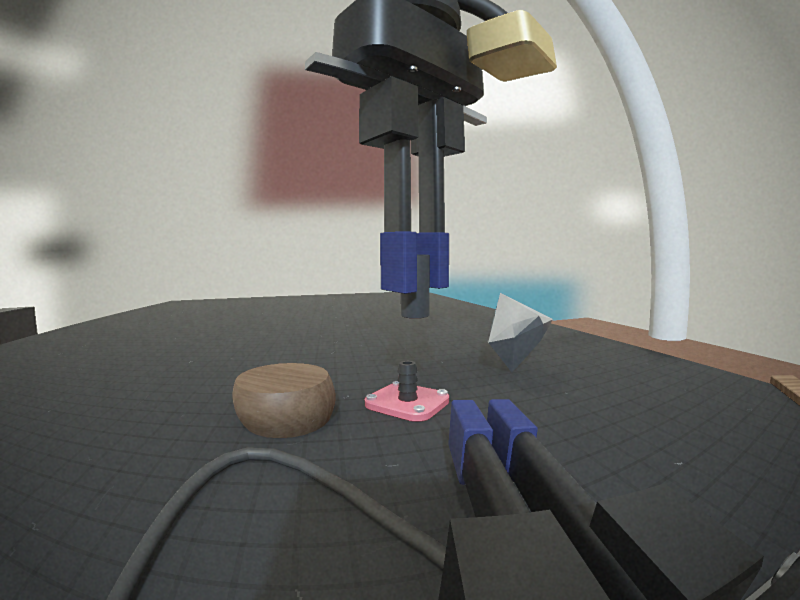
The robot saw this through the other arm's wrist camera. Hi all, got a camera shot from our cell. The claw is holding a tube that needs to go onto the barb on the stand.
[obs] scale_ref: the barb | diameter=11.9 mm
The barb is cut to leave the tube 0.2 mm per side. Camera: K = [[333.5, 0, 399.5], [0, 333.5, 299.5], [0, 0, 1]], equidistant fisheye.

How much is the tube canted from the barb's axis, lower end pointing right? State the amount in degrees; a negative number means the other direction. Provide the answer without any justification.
-1
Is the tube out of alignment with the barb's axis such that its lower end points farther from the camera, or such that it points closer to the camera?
farther
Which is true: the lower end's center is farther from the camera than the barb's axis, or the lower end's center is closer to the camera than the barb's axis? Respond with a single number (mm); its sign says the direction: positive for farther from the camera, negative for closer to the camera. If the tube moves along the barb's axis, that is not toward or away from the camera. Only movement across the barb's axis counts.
-2.5
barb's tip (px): [407, 362]
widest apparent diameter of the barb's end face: 16 px
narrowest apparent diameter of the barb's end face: 5 px
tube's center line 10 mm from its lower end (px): [415, 297]
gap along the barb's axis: 28.1 mm
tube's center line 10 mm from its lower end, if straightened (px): [414, 297]
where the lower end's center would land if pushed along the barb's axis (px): [415, 364]
